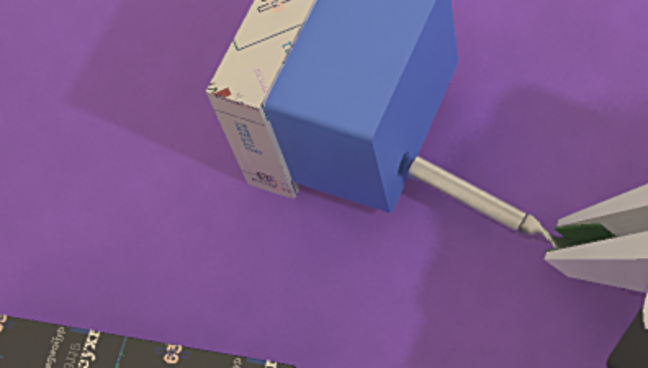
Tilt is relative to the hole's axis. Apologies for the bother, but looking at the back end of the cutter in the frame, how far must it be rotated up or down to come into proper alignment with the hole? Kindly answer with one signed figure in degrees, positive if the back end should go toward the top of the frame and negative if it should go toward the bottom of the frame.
+10.1°
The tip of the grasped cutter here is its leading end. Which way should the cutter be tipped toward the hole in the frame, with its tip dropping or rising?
dropping
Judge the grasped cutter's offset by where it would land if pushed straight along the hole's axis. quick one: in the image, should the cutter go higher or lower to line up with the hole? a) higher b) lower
b
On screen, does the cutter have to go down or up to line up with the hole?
Down
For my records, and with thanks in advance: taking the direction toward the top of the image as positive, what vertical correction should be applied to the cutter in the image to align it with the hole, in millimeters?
-1.0 mm
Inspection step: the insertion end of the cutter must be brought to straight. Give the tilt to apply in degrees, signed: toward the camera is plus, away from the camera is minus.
-3.9°
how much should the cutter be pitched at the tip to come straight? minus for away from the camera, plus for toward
-3.9°
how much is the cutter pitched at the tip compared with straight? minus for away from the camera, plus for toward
+3.9°
